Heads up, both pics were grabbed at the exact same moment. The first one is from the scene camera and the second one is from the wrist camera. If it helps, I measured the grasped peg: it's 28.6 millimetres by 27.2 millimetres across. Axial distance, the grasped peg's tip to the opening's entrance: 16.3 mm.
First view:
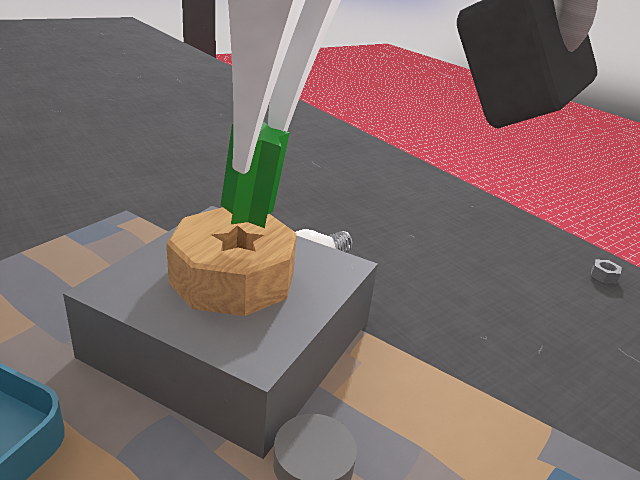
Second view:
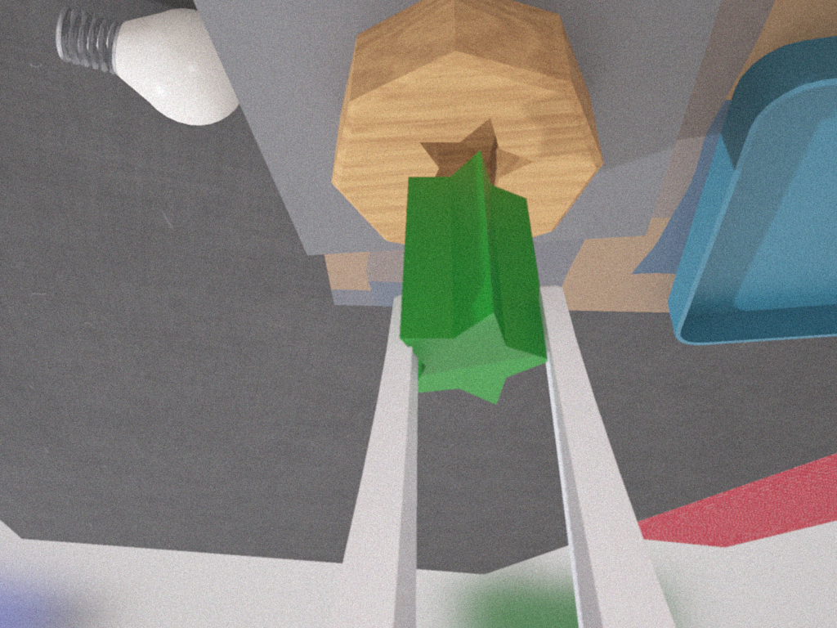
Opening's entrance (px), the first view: (237,239)
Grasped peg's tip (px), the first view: (247,213)
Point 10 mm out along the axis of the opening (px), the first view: (238,223)
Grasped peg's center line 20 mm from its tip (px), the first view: (252,181)
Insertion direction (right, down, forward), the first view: [-0.08, 0.86, 0.51]
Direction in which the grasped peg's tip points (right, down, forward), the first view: [-0.21, 0.79, 0.57]
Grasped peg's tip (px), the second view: (463,203)
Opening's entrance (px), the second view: (472,165)
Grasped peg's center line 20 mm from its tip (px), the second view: (465,261)
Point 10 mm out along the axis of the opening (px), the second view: (473,194)
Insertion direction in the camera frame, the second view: [0.02, -0.85, 0.53]
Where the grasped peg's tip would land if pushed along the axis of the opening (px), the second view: (461,154)
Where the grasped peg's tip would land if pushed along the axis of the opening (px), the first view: (246,239)
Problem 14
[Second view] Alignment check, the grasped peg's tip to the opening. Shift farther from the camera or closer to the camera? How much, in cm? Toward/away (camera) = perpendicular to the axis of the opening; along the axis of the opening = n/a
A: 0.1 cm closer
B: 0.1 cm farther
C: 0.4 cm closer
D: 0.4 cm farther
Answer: D
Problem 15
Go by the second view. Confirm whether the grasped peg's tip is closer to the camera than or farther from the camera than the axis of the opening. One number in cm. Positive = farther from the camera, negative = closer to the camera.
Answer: -0.4
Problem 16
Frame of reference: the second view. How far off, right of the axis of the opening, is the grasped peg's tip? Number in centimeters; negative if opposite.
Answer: -0.3
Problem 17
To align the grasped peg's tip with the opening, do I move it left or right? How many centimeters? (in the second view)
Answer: 0.3 cm right
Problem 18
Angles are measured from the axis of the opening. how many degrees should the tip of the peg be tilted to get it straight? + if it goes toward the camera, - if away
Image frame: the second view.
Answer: +9°
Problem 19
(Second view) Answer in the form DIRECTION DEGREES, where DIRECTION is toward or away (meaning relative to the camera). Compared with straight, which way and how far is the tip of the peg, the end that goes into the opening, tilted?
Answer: away 9
